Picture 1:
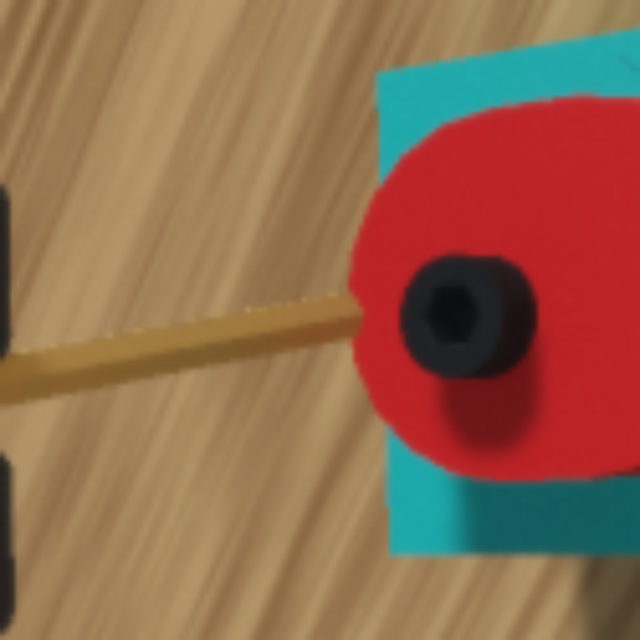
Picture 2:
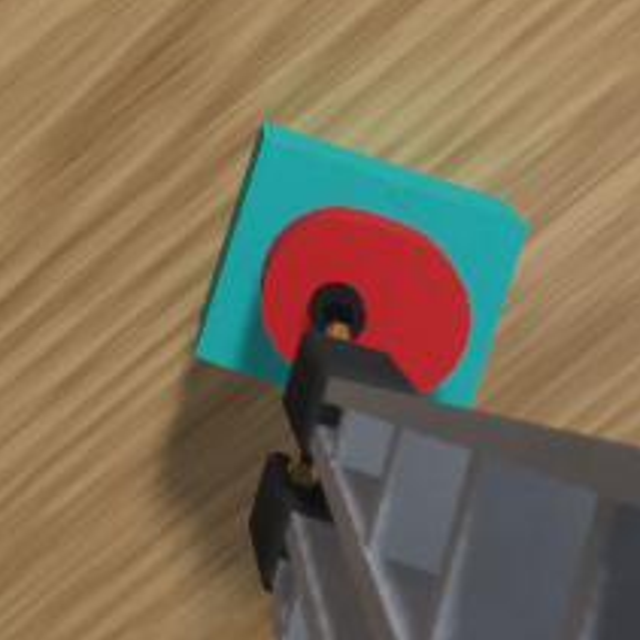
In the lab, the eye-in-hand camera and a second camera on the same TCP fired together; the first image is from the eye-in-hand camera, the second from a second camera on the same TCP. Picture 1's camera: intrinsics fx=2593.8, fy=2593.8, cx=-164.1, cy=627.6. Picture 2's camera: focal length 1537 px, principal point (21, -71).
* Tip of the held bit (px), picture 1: (346, 315)
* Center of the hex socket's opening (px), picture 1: (450, 316)
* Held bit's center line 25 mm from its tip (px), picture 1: (24, 377)
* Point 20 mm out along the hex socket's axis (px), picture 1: (240, 312)
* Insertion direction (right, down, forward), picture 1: [0.74, -0.07, 0.66]
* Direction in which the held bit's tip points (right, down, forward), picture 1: [0.80, -0.20, 0.57]
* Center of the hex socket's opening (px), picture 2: (337, 316)
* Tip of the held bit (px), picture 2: (338, 332)
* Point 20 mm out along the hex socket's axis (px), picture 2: (347, 355)
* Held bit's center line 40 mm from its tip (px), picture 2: (305, 463)
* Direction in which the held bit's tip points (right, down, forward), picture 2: [0.28, -0.09, 0.96]
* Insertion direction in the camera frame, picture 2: [0.14, 0.01, 0.99]
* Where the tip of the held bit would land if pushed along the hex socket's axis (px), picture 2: (334, 315)
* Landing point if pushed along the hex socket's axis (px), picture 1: (443, 317)
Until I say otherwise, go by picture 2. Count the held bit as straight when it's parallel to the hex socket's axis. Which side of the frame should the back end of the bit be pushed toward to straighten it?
Right
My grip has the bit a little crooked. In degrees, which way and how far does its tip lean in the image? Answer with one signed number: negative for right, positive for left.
-8°
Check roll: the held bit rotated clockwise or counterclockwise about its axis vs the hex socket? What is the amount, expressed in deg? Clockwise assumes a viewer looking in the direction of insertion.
Hard to tell from this view: probably between 3° clockwise and 25° counterclockwise. A closer look or another angle would help.
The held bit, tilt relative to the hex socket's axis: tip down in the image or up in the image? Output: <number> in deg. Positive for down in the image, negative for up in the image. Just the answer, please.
-5
